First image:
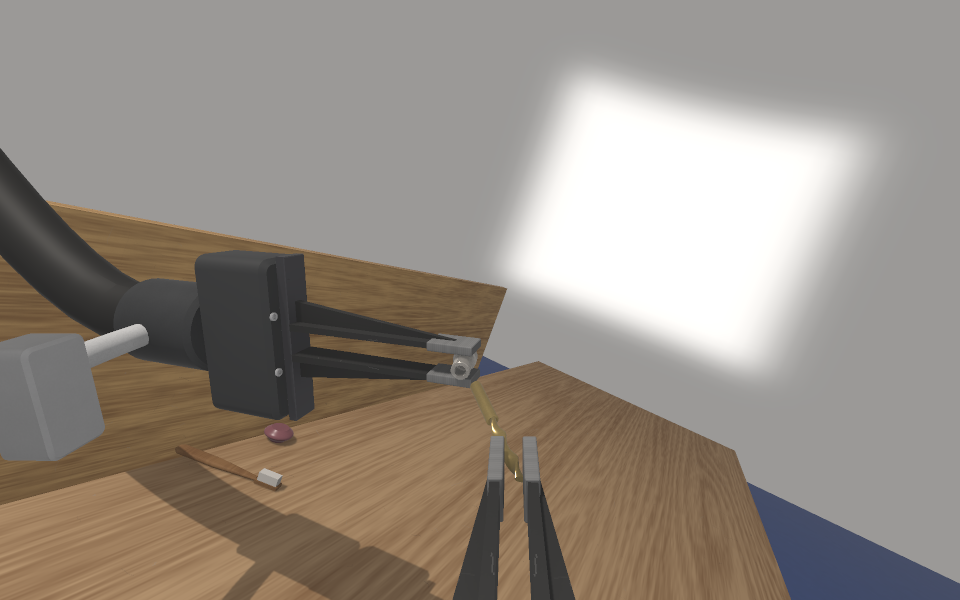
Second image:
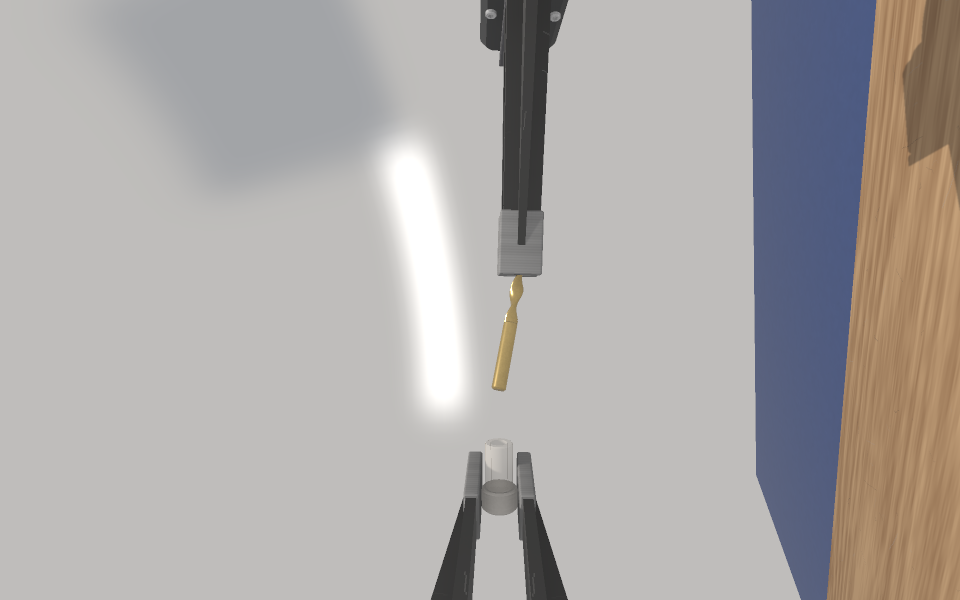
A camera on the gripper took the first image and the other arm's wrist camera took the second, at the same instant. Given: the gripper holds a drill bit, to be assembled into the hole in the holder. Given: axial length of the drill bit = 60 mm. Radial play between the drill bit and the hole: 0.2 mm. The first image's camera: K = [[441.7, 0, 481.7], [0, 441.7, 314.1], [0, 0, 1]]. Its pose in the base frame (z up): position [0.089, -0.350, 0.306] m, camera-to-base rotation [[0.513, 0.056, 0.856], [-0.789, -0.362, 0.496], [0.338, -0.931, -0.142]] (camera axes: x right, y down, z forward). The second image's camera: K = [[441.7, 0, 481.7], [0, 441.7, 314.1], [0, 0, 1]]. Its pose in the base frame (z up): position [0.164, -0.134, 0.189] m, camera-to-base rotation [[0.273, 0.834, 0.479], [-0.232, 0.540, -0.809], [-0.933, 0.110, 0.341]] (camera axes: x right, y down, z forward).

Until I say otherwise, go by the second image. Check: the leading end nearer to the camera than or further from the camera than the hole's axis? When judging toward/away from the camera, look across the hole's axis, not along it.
Further

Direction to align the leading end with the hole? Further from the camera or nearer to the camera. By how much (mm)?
Nearer, 10 mm

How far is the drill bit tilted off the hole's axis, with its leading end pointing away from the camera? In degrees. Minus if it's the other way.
-23
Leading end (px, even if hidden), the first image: (475, 385)
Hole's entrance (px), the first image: (460, 371)
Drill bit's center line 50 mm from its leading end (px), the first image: (511, 459)
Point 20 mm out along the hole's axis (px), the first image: (453, 386)
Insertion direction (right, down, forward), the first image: [0.10, -0.24, 0.97]
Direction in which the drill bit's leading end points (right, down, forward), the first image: [-0.28, -0.42, 0.86]
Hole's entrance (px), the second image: (498, 442)
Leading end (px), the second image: (498, 389)
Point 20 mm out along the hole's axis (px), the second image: (498, 387)
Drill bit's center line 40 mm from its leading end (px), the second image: (516, 293)
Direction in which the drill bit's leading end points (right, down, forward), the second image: [-0.19, 0.93, -0.32]
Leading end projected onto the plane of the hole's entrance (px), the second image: (498, 433)
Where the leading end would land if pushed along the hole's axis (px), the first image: (479, 372)

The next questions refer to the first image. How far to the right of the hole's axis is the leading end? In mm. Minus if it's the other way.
9

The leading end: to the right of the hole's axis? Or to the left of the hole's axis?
Right
